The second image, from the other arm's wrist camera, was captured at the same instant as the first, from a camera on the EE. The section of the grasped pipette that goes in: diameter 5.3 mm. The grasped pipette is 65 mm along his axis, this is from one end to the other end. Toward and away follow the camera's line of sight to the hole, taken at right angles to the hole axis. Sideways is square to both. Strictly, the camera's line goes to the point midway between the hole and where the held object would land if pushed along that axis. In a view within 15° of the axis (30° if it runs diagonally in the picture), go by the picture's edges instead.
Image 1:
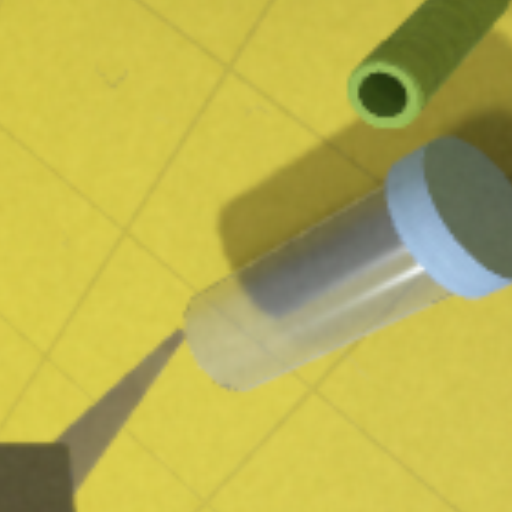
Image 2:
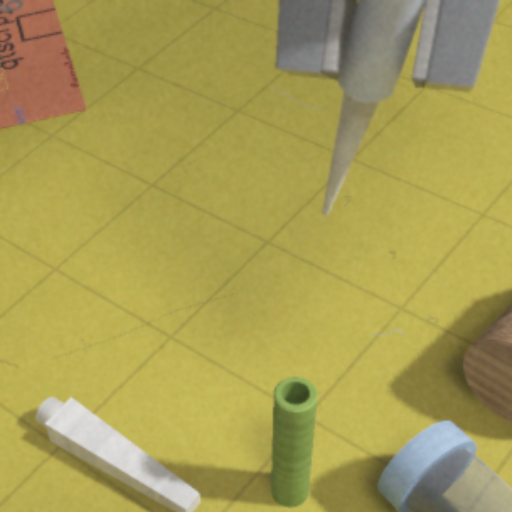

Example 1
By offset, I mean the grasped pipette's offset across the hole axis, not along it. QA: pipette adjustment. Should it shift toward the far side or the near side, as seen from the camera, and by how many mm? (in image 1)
Near side, 3 mm

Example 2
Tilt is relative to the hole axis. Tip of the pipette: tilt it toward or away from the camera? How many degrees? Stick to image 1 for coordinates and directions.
Away, 10°
